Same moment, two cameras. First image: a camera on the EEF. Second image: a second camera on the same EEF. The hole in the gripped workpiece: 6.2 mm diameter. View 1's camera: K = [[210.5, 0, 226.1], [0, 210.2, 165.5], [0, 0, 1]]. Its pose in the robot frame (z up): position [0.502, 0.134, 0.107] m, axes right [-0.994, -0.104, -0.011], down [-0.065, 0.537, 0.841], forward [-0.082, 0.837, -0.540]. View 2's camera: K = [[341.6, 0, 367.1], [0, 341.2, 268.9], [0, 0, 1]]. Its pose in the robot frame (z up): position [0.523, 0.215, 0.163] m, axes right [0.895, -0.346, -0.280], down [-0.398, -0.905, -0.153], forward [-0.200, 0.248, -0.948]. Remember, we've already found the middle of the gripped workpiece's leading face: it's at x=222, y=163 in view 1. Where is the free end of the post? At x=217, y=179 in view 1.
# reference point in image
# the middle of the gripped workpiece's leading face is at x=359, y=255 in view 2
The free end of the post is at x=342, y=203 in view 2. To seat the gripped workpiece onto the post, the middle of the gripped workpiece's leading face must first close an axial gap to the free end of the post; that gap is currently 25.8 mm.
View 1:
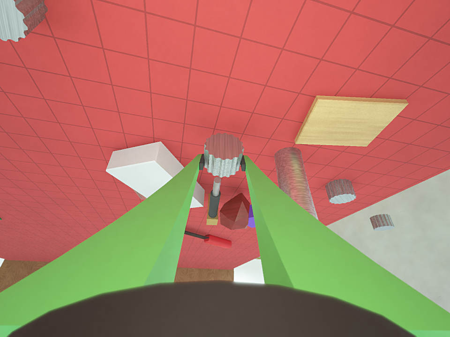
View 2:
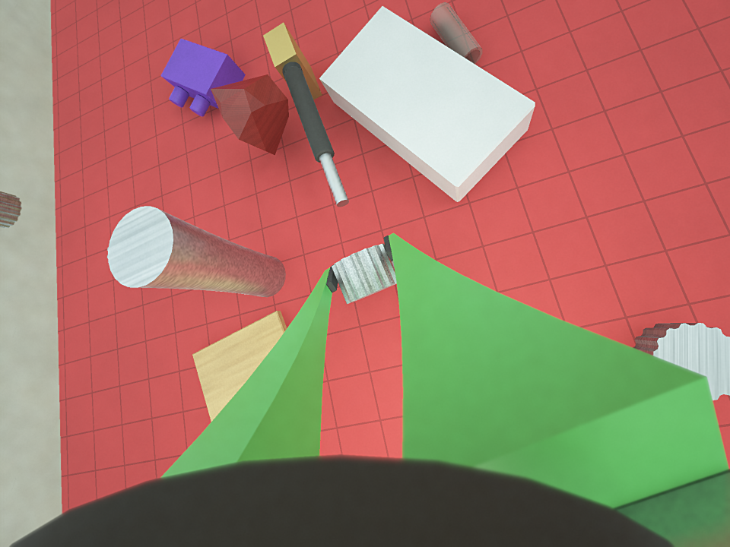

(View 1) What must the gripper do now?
Tilt the gripped workpiece's tail end 9° nearer to the camera, pivoting on its leading end. Move the gripped workpiece 1.5 mm to the left and 0.5 mm further from the camera. Then guide it straight on.
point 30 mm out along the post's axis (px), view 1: x=220, y=159
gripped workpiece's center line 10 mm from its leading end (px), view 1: x=223, y=153
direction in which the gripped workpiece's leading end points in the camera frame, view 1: [-0.11, 0.66, 0.74]
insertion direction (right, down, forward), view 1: [-0.10, 0.54, 0.84]
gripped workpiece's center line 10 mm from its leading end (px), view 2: x=368, y=277
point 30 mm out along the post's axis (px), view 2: x=366, y=263
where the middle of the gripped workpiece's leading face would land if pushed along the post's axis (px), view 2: x=339, y=204
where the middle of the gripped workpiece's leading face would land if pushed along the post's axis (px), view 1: x=219, y=180
